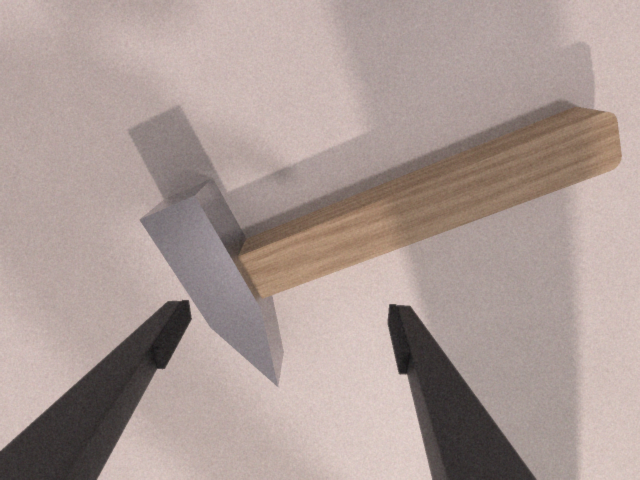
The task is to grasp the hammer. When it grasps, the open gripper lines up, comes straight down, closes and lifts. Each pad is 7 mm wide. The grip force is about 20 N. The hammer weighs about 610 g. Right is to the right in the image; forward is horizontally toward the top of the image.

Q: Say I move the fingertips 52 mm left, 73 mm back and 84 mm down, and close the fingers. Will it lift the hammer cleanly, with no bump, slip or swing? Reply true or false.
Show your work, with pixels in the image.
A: Open fingertips: [163, 333] and [261, 335]
Their height above the table: 15 mm
Way in: a finger hits the hammer at [261, 355].
Answer: false

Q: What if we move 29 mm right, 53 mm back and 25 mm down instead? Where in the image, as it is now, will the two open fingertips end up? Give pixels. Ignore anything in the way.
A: [305, 387] and [445, 391]

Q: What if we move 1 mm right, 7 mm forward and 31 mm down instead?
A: [220, 241] and [379, 243]
